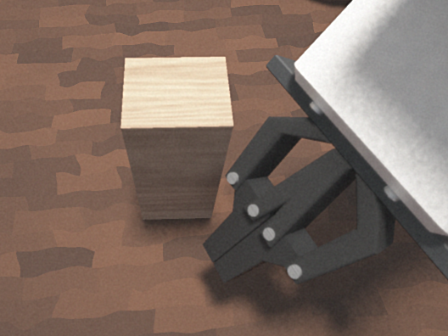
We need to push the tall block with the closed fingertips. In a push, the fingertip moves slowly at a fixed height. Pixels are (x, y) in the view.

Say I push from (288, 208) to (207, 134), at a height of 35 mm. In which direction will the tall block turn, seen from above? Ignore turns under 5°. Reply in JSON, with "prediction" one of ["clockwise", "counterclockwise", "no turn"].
{"prediction": "counterclockwise"}
